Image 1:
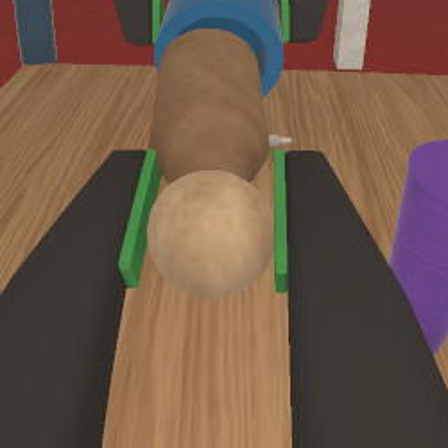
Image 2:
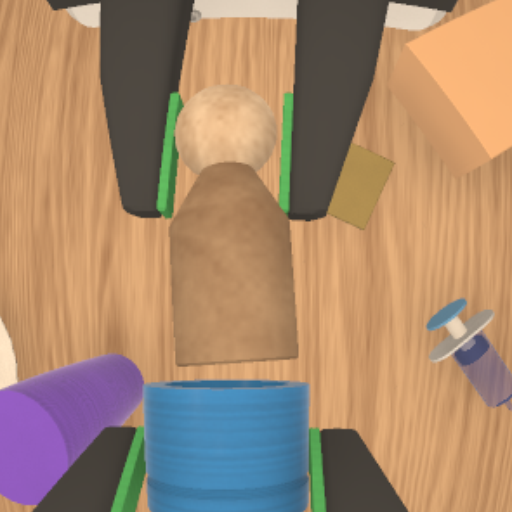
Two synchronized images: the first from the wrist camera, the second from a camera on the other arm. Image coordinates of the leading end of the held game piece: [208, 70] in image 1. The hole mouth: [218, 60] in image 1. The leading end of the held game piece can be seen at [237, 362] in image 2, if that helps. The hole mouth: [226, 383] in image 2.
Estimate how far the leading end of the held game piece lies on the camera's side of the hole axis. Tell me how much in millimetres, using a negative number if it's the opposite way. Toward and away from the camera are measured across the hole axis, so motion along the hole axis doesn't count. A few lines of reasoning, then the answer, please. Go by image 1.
Image 1: leading end at [208, 70], hole at [218, 60]
Image 2: leading end at [237, 362], hole at [226, 383]
Let g be the gap along the axis, d the offset away from image 1's camera, and s the offset to the right in image 1
s ≈ -2.1 mm
In image 1 it looks 2.8 mm out along the axis: 0.54 g + 0.84 d + 0.01 s = 2.8
In image 2 it looks 4.1 mm out along the axis: 1.0 g + 0.06 d + 0.02 s = 4.1
Solving: g = 4.1 mm, d = 0.7 mm
So: -0.7

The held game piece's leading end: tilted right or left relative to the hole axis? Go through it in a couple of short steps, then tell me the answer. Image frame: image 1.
Leading end at [208, 70]
50 mm back along its center line: [211, 238]
If it were straight, that would be at [191, 238]
The difference has a component of 19.6 px right
At about 5.97 px/mm, that's 19.6 / 5.97 = 3.3 mm
Its tail end leans asin(3.3 / 50) = 4° that way, so its leading end points left
So: Left
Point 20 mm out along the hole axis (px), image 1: [214, 110]
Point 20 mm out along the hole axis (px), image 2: [226, 282]
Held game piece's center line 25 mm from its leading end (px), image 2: [230, 239]
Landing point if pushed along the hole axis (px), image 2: [237, 383]
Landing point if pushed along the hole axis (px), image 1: [209, 61]

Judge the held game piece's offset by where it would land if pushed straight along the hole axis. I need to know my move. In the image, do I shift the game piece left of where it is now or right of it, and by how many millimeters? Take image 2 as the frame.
Left of it, 2.2 mm

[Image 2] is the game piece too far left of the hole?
no

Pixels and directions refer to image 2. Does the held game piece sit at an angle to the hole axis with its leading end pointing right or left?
Right

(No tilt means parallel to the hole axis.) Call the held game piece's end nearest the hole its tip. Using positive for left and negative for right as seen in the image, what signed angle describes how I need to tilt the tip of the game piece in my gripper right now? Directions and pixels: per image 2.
4°
